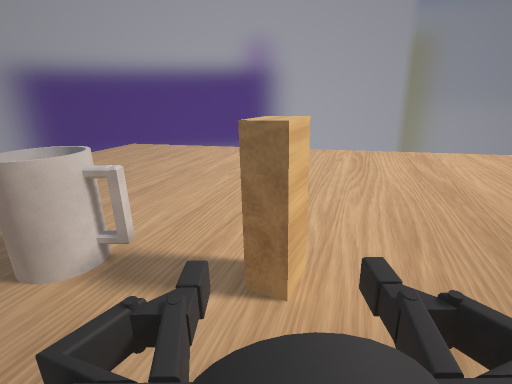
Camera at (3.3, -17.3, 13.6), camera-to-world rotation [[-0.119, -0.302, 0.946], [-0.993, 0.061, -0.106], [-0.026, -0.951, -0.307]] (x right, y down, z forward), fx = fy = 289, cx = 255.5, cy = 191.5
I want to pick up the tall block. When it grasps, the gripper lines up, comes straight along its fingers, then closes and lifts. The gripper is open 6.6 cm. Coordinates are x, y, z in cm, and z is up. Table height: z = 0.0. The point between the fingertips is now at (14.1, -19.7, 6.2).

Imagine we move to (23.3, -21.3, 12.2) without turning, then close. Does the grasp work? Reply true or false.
true

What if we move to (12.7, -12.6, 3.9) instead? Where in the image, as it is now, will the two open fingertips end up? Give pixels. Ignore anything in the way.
(30, 363) and (197, 360)

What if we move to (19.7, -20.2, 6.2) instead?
(220, 224) and (326, 221)
